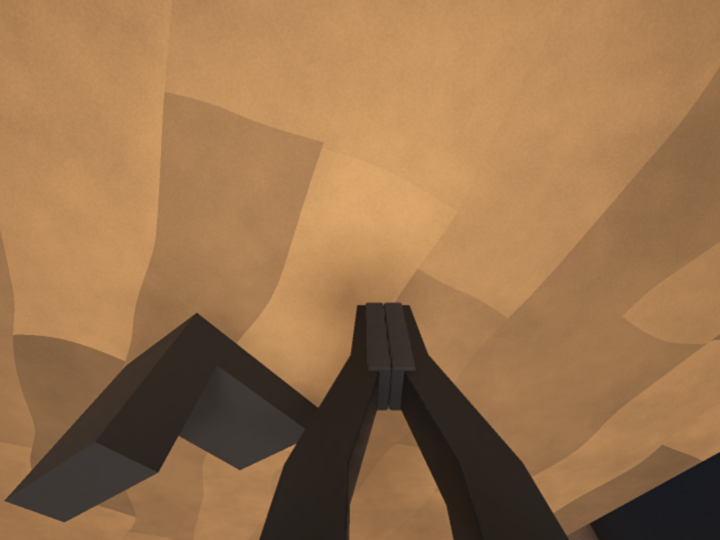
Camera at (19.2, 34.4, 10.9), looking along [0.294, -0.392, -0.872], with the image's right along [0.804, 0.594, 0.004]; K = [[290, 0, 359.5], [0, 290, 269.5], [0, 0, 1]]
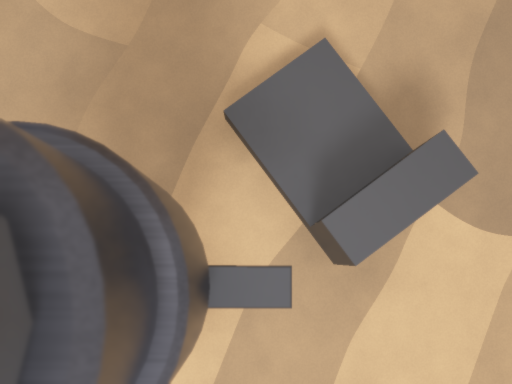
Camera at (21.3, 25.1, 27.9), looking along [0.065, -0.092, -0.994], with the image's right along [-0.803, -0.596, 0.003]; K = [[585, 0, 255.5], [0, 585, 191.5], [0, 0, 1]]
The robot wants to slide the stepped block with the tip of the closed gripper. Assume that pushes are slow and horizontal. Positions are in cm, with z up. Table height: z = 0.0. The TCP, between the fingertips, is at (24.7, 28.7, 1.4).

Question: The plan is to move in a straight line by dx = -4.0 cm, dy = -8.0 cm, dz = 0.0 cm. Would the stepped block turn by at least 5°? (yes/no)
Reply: no

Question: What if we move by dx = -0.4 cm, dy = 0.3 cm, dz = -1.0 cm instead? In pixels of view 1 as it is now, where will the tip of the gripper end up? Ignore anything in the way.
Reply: (378, 298)

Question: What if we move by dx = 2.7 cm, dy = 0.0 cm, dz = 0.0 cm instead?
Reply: (429, 349)
